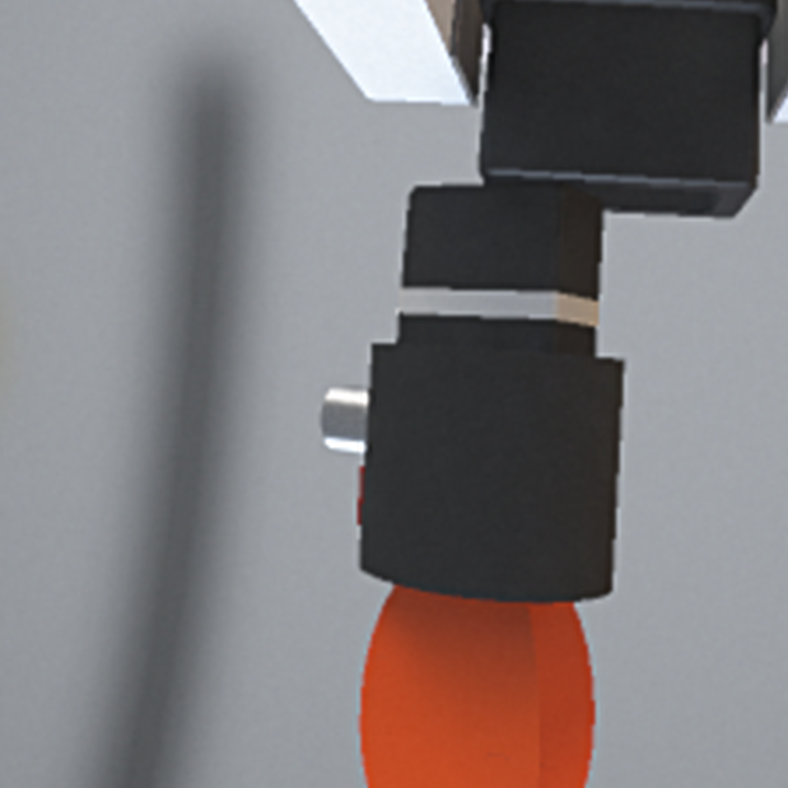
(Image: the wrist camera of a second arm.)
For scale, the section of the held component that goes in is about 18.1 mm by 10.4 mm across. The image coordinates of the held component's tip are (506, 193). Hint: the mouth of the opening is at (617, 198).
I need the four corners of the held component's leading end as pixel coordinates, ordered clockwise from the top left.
(409, 185), (559, 180), (604, 200), (461, 203)
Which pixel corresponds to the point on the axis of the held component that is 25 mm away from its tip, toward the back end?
(490, 440)
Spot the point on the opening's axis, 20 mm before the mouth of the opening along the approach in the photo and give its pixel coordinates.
(606, 396)
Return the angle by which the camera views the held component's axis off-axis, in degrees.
80°
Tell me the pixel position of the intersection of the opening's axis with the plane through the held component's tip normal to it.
(616, 199)
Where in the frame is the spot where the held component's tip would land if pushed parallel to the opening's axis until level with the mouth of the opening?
(506, 191)
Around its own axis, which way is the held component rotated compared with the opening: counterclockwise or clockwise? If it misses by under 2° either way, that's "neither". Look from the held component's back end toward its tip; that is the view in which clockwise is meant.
Counterclockwise
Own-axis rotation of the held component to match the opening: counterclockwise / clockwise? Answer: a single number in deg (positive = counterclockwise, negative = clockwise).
-25
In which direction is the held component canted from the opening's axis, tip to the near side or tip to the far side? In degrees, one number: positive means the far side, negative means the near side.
0
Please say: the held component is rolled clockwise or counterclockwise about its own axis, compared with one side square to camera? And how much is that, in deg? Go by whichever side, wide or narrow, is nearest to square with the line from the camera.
Counterclockwise, 31°
